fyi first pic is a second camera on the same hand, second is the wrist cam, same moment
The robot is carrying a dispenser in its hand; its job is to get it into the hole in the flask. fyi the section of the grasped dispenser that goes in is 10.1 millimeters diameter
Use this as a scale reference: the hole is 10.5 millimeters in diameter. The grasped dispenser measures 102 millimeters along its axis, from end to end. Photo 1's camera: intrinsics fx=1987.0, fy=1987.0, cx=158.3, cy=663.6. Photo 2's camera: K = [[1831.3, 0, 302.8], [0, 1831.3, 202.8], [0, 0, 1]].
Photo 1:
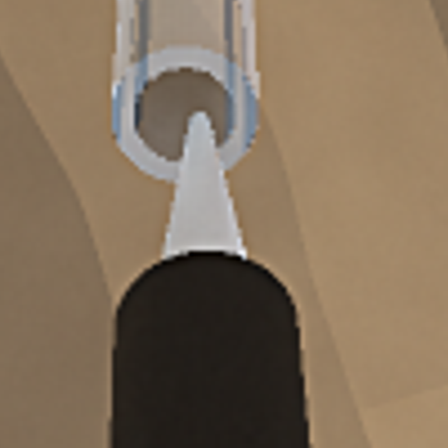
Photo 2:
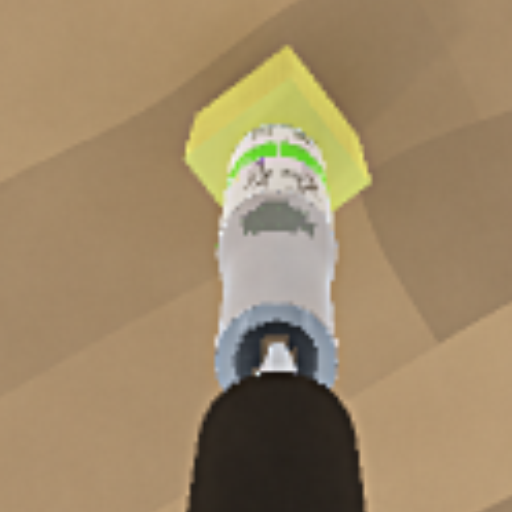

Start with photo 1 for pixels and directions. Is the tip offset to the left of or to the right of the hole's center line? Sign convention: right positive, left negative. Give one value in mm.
2
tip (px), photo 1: (199, 121)
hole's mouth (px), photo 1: (184, 115)
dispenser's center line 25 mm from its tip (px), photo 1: (203, 245)
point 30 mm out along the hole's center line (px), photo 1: (182, 267)
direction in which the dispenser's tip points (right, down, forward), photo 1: [0.00, -0.67, 0.74]
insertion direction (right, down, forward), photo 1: [0.02, -0.67, 0.74]
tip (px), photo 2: (278, 349)
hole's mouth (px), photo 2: (276, 362)
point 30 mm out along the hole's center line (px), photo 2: (276, 438)
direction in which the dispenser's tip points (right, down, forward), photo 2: [-0.01, -0.17, 0.98]
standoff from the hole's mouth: 0 mm
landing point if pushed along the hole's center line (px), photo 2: (278, 349)
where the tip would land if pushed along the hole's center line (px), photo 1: (199, 120)
